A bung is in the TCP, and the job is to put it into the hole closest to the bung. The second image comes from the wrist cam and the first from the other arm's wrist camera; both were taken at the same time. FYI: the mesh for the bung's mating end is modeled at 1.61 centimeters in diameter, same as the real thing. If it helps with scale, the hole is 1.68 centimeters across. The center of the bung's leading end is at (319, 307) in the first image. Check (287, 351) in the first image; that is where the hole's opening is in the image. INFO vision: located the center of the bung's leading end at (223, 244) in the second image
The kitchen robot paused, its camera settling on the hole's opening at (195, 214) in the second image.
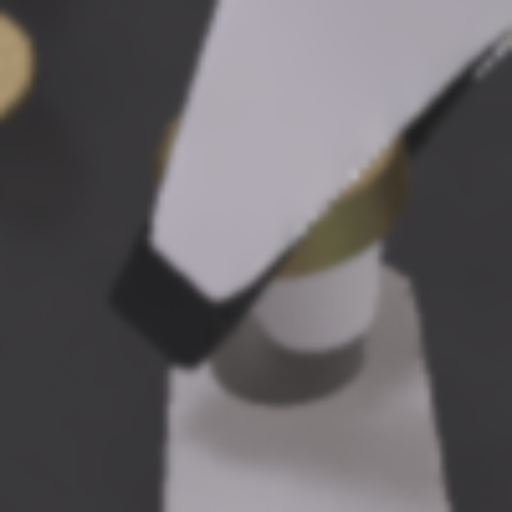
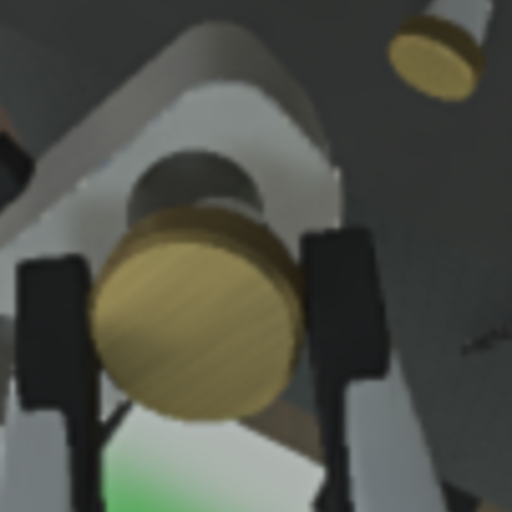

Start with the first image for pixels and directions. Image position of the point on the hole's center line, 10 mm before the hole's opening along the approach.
(278, 275)

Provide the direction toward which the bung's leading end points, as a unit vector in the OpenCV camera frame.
[0.18, 0.55, 0.82]

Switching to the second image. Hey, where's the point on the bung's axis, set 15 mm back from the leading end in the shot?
(204, 300)

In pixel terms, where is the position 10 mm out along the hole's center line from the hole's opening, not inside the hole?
(195, 247)

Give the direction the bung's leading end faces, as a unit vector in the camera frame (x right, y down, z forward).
[0.15, -0.33, 0.93]

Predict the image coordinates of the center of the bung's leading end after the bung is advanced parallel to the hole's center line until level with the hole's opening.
(222, 229)

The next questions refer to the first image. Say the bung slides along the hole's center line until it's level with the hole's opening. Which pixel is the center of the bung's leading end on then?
(322, 341)

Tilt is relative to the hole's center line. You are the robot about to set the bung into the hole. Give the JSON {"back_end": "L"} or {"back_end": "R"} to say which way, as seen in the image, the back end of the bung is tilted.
{"back_end": "L"}

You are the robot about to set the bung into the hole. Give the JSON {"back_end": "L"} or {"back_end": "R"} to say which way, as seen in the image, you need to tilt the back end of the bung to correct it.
{"back_end": "R"}

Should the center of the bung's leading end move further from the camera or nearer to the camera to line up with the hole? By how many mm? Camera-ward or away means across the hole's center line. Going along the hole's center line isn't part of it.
1.0 mm nearer

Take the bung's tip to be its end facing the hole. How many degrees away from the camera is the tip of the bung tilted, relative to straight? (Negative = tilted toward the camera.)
7°

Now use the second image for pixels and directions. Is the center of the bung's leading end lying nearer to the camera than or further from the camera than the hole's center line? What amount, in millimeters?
2.2 mm further

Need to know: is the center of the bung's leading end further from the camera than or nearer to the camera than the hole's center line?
further
